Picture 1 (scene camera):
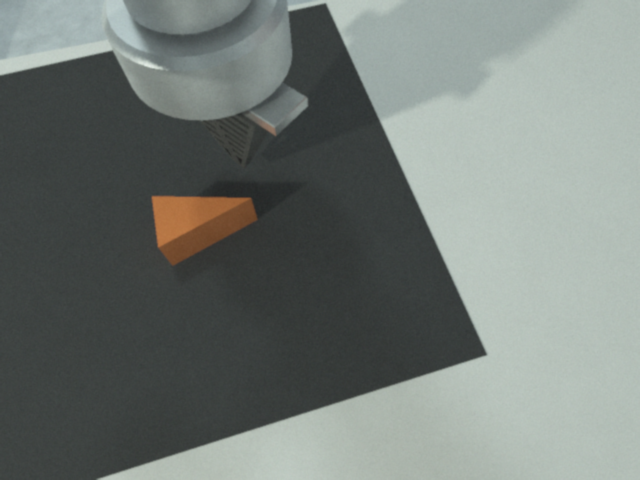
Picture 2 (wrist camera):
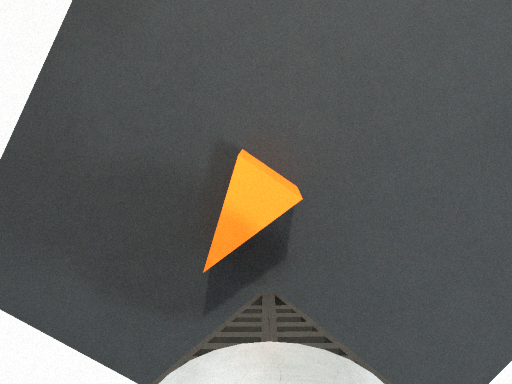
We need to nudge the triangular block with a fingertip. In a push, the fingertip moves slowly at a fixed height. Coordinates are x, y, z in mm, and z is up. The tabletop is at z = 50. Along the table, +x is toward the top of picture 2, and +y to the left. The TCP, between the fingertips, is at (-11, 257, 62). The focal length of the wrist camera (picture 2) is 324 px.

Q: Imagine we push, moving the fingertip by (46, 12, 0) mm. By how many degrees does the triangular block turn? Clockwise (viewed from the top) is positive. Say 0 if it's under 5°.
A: 37
